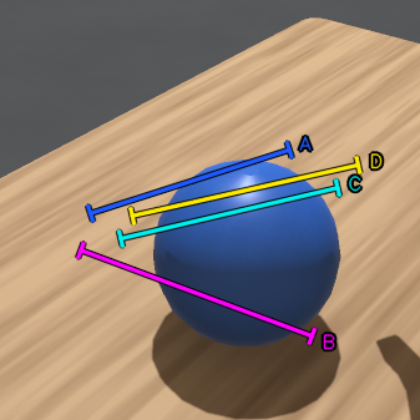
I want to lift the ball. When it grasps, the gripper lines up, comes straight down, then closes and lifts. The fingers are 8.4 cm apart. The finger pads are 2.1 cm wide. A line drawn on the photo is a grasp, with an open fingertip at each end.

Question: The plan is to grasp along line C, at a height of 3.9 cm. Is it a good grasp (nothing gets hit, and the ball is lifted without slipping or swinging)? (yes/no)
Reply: yes
